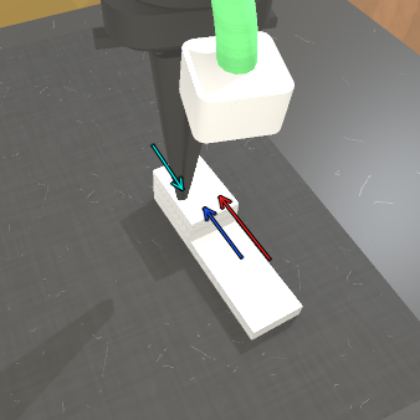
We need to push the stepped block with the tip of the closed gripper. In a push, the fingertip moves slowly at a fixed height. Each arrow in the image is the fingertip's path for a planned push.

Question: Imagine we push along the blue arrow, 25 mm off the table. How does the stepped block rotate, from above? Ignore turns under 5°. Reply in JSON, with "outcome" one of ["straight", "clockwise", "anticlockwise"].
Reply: {"outcome": "straight"}
